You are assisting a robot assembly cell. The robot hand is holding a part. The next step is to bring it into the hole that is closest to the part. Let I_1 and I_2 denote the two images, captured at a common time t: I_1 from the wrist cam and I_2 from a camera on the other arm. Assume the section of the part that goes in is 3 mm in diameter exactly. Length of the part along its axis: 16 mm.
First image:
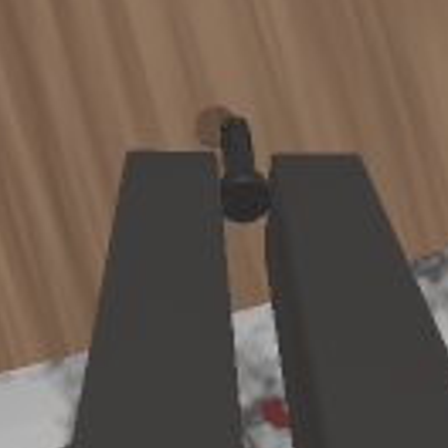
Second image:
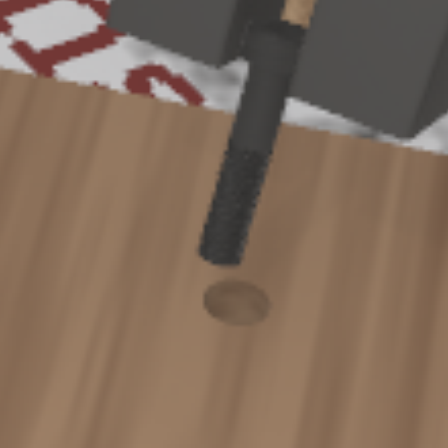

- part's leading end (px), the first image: [234, 128]
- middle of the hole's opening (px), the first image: [216, 127]
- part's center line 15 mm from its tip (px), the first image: [243, 196]
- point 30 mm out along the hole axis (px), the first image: [228, 146]
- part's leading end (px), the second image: [218, 257]
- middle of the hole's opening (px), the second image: [236, 302]
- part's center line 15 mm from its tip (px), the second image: [279, 44]
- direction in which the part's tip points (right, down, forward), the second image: [-0.21, 0.92, 0.34]
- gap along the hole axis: 3 mm
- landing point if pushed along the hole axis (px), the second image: [212, 292]
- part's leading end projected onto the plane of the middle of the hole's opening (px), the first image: [233, 127]
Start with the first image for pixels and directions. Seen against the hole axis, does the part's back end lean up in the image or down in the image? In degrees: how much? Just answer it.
down, 21 deg
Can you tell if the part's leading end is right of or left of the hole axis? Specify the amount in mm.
right, 2 mm
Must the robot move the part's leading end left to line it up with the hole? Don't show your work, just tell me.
yes
